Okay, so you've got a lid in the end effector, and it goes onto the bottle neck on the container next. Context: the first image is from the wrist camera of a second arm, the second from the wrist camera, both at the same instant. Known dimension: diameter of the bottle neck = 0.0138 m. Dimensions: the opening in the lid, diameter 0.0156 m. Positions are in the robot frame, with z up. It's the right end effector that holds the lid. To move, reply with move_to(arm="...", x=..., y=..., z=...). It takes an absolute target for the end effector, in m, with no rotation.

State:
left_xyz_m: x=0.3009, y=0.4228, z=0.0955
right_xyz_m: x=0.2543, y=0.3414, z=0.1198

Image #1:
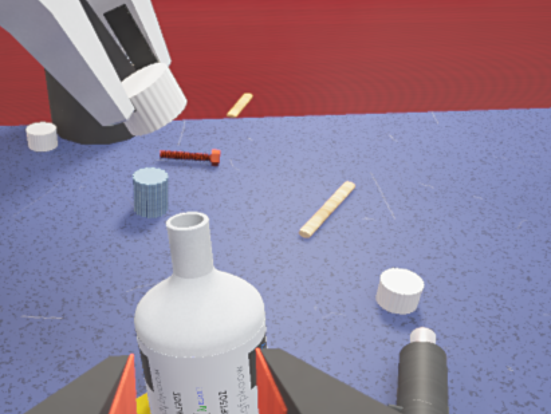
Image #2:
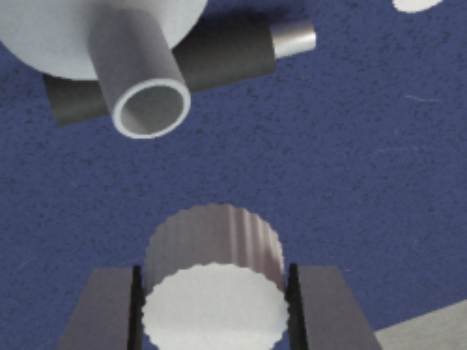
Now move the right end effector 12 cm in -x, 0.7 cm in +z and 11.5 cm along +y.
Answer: move_to(arm="right", x=0.1343, y=0.4564, z=0.1268)
